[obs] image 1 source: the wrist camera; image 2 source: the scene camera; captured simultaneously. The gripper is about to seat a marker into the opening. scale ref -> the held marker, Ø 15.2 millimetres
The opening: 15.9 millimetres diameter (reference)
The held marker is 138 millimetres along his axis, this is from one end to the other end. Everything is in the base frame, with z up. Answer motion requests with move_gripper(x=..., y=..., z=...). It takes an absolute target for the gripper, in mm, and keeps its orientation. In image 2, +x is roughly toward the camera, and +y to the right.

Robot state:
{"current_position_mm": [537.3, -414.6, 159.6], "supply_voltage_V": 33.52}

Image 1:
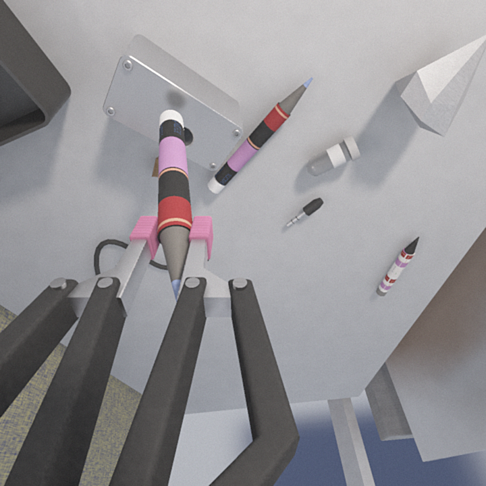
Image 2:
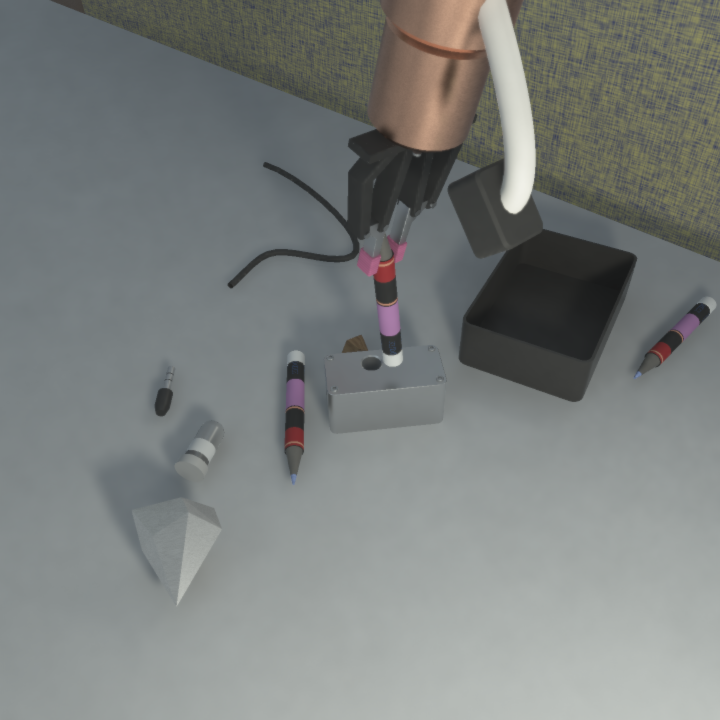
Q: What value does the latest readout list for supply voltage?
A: 33.52 V
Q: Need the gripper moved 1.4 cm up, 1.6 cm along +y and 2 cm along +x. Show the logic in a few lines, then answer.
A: Now at [537.3, -414.6, 159.6]
Move by [20.0, 16.0, 14.0]
x: 537.3 + 20.0 = 557.3
y: -414.6 + 16.0 = -398.6
z: 159.6 + 14.0 = 173.6
So: move_gripper(x=557.3, y=-398.6, z=173.6)
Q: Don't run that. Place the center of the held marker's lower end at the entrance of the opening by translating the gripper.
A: move_gripper(x=523.6, y=-431.3, z=143.2)
